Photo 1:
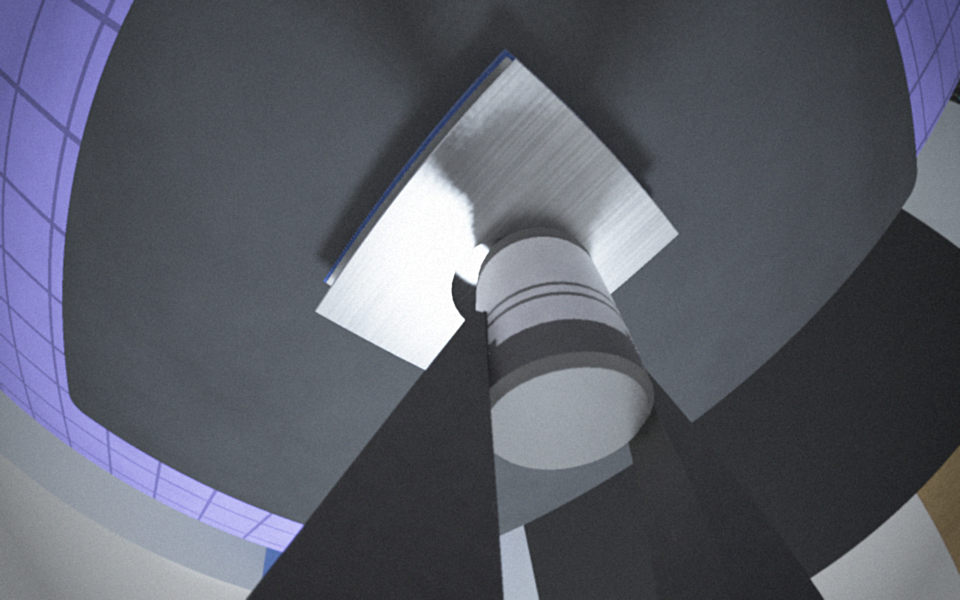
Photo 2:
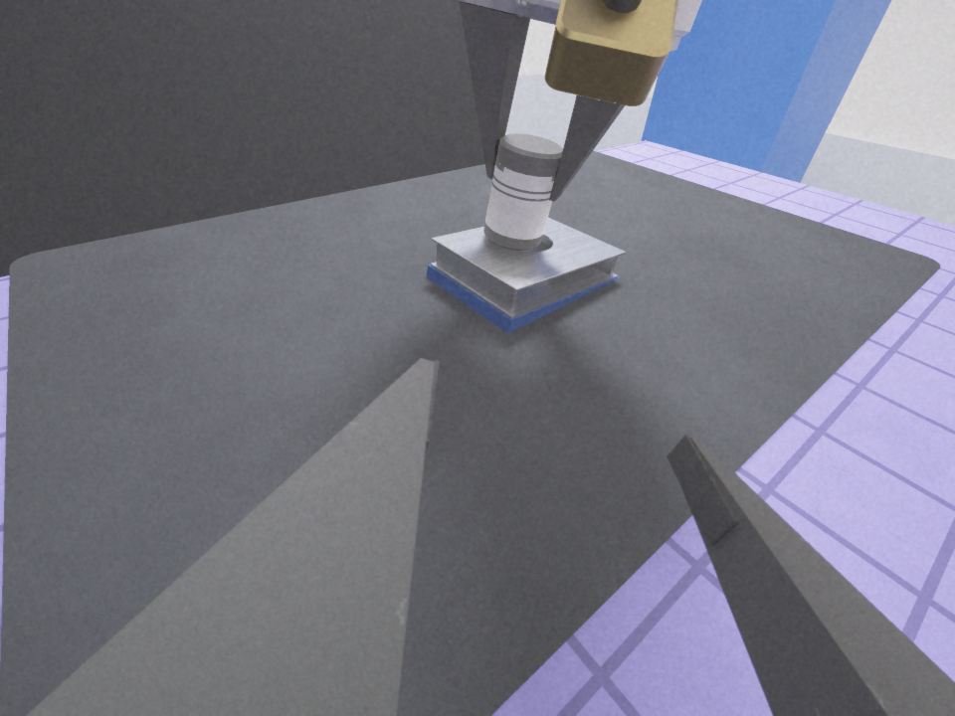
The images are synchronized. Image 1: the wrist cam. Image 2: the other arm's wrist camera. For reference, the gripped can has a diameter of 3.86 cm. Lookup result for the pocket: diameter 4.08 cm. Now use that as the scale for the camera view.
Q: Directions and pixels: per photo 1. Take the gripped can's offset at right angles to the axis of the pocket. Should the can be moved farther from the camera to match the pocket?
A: Yes

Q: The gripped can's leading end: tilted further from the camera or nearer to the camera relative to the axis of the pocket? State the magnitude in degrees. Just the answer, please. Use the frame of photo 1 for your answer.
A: further, 4.8 degrees

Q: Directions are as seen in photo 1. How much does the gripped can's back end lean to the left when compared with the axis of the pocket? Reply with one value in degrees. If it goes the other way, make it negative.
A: +2.9

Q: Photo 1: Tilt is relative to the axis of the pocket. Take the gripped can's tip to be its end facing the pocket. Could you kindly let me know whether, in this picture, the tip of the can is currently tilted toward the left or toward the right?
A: The tip is tilted toward the right.

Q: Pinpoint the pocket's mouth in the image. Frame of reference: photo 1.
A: (511, 289)

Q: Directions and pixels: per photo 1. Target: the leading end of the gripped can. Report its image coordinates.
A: (536, 279)

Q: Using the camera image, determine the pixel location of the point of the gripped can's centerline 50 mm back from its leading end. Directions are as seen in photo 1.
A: (562, 396)

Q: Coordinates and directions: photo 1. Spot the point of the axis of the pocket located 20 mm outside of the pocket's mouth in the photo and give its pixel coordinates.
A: (520, 329)

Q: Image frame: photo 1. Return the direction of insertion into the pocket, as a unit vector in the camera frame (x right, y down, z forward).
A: [-0.07, -0.61, 0.79]

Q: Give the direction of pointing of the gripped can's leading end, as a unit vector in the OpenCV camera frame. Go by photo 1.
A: [0.00, -0.56, 0.83]

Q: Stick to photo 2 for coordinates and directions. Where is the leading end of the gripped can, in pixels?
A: (511, 237)

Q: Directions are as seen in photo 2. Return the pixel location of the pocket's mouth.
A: (523, 239)

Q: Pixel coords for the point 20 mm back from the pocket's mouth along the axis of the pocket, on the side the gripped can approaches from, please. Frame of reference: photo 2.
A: (528, 209)

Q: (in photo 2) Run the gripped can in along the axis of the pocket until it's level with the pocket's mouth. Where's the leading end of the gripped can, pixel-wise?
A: (511, 240)

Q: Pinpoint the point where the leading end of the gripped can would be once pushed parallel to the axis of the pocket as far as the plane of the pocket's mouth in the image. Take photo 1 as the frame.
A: (535, 276)
